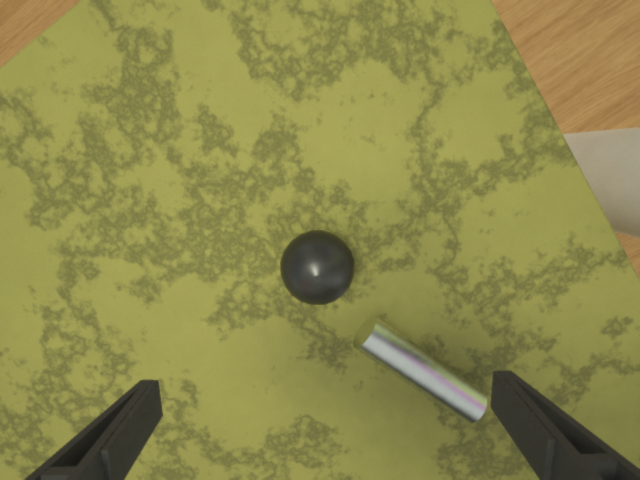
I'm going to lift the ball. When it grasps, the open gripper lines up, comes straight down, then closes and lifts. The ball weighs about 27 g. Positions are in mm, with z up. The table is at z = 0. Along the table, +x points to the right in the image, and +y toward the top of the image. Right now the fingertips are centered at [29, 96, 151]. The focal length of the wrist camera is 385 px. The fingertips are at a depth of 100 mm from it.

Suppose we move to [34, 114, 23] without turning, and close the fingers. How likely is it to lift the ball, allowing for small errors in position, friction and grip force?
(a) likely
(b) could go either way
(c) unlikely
c

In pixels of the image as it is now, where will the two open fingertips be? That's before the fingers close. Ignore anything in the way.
[255, 234] and [404, 230]

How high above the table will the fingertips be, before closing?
23 mm

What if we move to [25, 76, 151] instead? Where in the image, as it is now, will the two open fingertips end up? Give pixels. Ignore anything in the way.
[153, 463] and [469, 455]

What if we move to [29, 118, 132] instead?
[178, 291] and [467, 283]
